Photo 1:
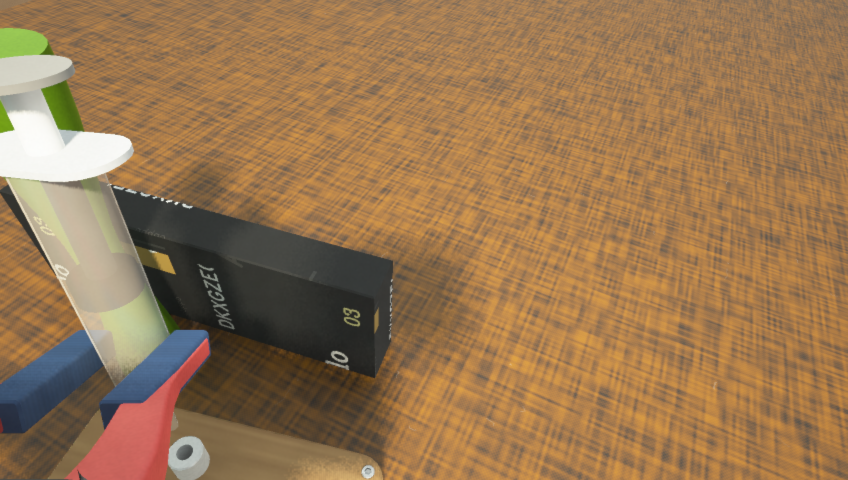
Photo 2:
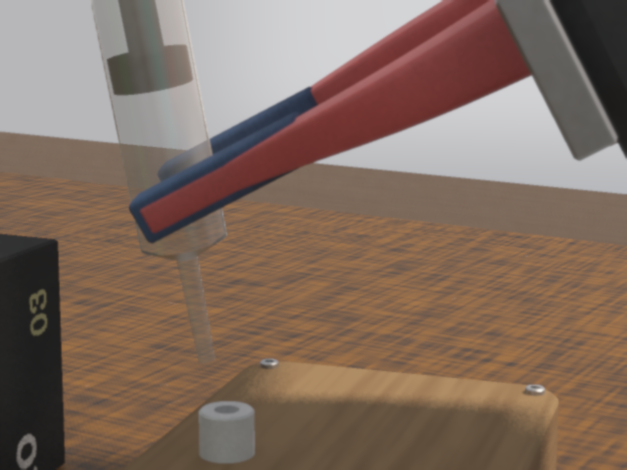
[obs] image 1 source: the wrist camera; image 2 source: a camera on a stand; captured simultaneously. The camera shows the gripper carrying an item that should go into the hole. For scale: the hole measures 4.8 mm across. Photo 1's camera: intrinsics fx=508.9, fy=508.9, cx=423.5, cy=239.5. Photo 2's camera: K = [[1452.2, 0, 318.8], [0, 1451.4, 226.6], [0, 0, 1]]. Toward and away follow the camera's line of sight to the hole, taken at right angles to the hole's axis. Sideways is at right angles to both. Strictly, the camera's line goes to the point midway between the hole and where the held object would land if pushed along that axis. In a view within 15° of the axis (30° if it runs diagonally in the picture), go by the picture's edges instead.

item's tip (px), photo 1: (172, 426)
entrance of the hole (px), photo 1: (184, 452)
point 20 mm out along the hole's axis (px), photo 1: (164, 421)
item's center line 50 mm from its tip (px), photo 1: (113, 296)
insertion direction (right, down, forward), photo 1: [-0.06, 0.71, 0.70]
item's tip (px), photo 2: (206, 360)
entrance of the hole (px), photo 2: (226, 409)
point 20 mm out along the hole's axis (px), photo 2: (225, 305)
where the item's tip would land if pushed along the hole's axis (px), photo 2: (207, 412)
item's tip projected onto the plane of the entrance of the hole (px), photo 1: (182, 441)

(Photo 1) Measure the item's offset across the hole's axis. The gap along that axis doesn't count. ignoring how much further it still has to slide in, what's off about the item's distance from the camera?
it's too far

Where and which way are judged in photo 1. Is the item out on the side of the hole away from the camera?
Yes

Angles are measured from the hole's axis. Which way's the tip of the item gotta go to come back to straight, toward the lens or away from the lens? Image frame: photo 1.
Away

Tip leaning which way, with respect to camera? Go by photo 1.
Toward the camera.

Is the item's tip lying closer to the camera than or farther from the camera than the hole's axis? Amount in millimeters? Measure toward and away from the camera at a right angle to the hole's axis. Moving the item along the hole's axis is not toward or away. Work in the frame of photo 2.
closer, 1.3 mm
